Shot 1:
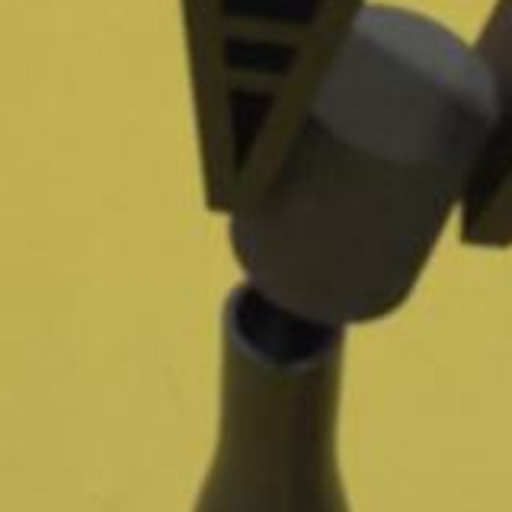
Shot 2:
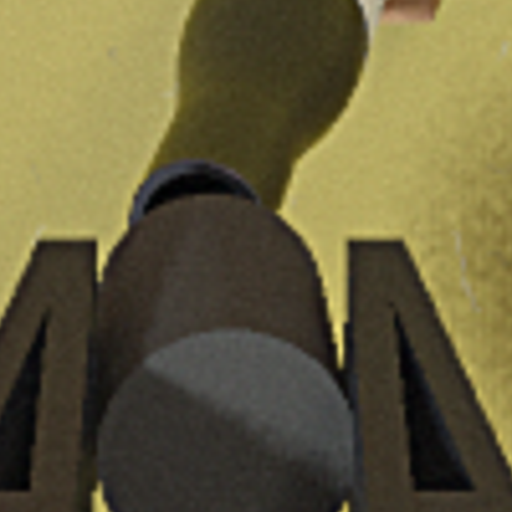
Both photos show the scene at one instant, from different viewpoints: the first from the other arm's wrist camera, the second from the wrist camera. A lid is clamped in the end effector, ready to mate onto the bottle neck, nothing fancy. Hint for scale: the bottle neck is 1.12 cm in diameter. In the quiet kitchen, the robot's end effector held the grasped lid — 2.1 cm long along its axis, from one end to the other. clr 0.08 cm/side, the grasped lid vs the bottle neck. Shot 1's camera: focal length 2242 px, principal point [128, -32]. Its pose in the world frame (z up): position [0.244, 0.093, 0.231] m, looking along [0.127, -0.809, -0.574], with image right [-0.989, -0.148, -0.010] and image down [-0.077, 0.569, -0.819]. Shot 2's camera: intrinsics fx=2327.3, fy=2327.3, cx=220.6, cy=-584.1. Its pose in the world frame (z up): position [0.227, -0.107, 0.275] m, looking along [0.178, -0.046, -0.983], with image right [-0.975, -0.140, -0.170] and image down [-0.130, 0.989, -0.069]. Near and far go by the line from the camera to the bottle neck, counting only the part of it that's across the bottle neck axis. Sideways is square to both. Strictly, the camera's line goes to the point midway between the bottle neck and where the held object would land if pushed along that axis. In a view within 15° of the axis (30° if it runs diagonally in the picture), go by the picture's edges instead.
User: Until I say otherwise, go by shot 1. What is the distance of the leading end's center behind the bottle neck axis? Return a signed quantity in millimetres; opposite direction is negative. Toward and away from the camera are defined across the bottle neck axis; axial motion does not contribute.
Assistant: -0.4
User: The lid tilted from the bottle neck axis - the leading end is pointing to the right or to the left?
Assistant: Left
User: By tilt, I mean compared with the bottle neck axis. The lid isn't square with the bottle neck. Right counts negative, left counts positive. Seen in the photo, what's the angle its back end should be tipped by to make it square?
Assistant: 13°
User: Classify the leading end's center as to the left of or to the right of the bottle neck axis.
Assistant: Right
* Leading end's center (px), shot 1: [323, 245]
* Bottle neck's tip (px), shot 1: [284, 316]
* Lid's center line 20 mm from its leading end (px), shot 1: [392, 89]
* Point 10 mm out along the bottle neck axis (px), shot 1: [289, 244]
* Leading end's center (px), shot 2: [209, 303]
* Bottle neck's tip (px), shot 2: [197, 229]
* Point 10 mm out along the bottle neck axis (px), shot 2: [173, 287]
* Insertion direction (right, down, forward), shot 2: [0.17, -0.08, 0.98]
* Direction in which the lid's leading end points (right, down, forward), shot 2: [-0.06, -0.09, 0.99]
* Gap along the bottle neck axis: 10.7 mm
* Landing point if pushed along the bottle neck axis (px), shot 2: [233, 240]
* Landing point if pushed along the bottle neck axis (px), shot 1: [317, 323]
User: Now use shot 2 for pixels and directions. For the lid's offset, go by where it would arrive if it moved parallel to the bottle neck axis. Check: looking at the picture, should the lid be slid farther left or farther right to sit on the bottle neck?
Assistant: Farther left
